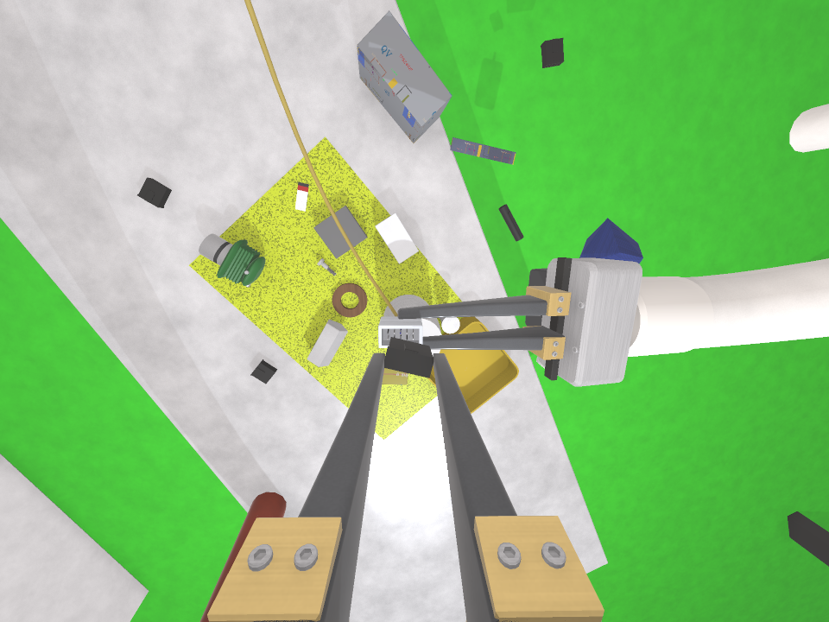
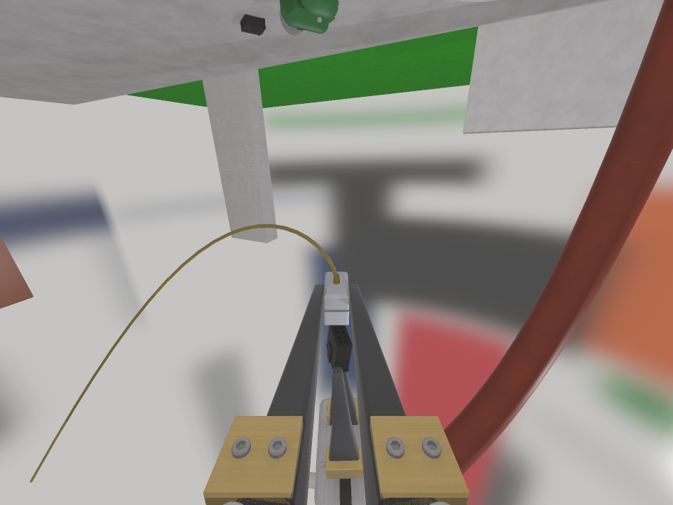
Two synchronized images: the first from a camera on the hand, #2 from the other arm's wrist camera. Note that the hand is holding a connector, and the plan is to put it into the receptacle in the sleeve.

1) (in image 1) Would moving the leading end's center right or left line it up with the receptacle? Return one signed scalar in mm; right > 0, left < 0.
-5.1

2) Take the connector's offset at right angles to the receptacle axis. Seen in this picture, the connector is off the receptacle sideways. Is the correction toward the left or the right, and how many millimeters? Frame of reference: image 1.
Toward the left, 5.1 mm

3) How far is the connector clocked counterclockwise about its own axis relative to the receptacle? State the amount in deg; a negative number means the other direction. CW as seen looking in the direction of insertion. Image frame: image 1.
-14

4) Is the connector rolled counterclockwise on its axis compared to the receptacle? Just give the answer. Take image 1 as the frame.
No

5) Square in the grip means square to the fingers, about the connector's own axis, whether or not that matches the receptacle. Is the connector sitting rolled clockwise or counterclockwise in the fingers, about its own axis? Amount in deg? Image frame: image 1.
Clockwise, 14°

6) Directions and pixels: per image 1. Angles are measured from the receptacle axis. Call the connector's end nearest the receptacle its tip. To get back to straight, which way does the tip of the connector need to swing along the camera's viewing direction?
Toward the camera

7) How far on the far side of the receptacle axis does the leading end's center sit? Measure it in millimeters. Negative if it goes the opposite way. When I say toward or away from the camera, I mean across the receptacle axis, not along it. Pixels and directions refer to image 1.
+2.7

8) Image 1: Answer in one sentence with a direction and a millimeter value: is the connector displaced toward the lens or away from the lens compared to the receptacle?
It is displaced 2.7 mm away from the lens.
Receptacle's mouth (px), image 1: [400, 337]
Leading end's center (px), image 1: [408, 349]
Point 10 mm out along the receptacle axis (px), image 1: [400, 342]
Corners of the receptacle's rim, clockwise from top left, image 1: [381, 328], [419, 328], [419, 345], [381, 345]
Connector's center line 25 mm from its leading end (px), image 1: [408, 362]
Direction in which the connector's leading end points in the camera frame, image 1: [-0.03, -0.14, 0.99]
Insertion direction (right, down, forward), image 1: [-0.02, -0.23, 0.97]
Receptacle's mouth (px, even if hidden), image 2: [336, 310]
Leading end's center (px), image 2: [340, 332]
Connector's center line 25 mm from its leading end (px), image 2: [337, 356]
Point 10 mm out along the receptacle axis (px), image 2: [336, 321]
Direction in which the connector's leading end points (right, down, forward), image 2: [0.10, -0.88, -0.46]
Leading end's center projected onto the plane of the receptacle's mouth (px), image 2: [340, 315]
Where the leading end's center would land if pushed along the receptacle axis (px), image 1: [408, 341]

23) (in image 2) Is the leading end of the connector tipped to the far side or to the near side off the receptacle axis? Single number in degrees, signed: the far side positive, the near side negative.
+1

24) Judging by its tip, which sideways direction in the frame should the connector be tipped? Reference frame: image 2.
Left

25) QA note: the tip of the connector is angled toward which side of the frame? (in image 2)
Right

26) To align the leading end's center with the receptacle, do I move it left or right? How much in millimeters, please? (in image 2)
Left, 2.9 mm

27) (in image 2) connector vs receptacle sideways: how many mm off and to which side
2.9 mm, right
